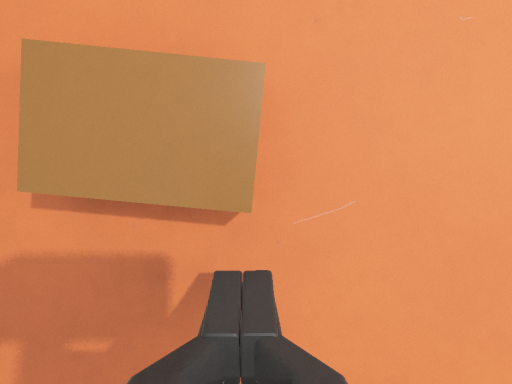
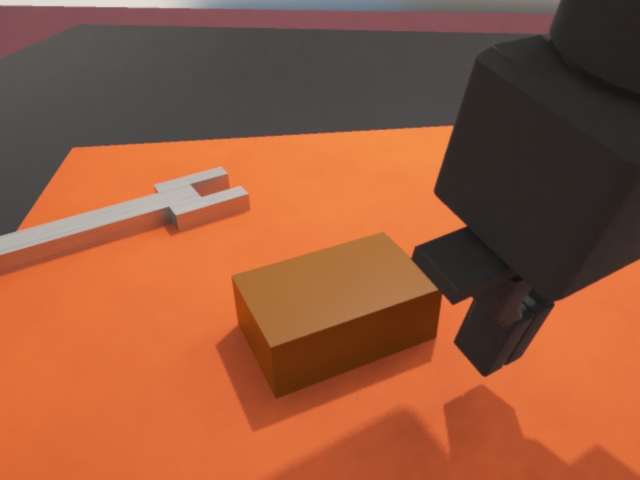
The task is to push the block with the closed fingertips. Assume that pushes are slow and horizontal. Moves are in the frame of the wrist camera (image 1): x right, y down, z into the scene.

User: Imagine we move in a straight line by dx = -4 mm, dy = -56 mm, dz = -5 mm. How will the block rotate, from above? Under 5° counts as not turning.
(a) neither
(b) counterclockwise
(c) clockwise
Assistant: b

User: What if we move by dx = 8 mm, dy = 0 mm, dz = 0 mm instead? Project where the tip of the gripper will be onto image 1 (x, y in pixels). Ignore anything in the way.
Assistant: [265, 291]

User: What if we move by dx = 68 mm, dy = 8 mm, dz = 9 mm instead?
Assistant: [421, 306]

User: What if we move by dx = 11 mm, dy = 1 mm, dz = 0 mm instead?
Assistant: [274, 295]

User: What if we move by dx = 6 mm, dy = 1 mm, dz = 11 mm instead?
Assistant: [260, 287]
